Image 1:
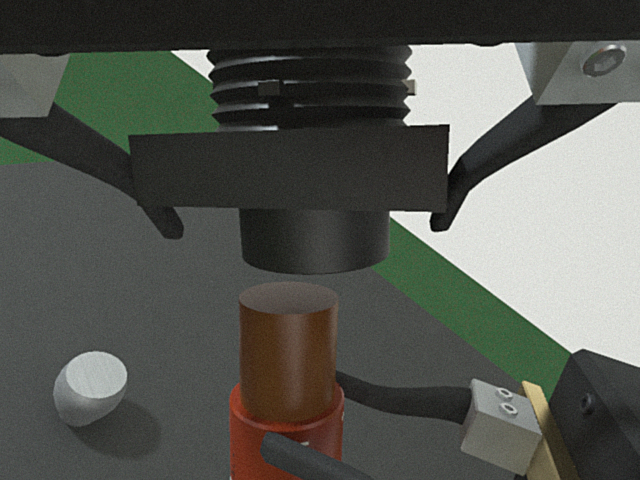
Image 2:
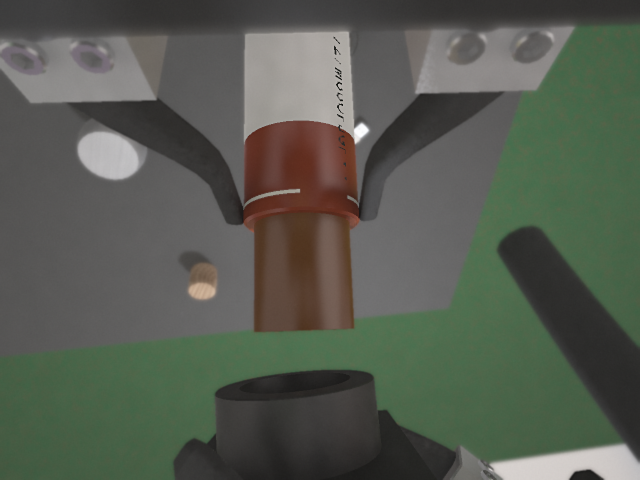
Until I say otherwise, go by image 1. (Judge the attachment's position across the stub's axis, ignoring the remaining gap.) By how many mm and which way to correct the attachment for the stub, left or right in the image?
6 mm left
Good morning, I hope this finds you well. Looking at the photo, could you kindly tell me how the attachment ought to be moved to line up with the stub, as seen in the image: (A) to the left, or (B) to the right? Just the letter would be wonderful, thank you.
A
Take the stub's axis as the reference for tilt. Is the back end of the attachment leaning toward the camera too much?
Yes
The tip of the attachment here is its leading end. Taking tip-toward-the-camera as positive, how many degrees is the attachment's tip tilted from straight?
-2 degrees
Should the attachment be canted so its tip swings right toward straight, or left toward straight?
Left
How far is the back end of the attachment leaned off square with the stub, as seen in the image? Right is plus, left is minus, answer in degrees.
-3°
